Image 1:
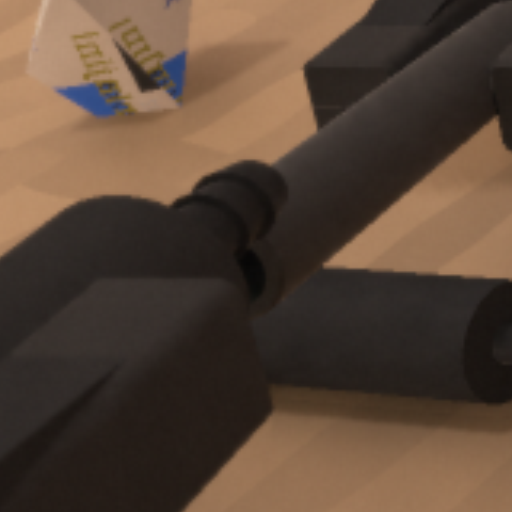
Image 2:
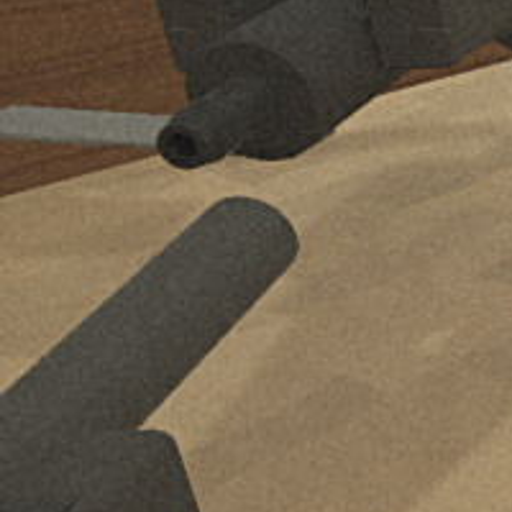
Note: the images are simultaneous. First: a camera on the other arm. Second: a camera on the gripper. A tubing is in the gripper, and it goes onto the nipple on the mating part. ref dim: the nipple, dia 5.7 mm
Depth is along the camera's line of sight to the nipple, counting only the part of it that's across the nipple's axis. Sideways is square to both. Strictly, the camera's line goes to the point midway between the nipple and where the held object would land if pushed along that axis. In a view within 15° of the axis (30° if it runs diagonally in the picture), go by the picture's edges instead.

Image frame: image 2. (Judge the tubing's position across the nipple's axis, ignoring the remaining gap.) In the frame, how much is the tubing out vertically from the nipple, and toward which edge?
9.8 mm, toward the bottom edge
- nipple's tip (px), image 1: (256, 187)
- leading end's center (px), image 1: (223, 272)
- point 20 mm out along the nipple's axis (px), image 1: (397, 63)
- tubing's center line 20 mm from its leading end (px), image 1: (368, 158)
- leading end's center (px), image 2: (252, 234)
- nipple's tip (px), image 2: (181, 147)
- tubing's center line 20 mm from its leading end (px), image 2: (122, 362)
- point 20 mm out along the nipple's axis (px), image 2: (30, 245)
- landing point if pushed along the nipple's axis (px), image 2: (262, 226)
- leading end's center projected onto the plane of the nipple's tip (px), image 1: (209, 285)
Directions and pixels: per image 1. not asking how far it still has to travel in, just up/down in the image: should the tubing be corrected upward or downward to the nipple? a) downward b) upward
b
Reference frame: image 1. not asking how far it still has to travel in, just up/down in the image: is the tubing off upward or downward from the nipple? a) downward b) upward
a
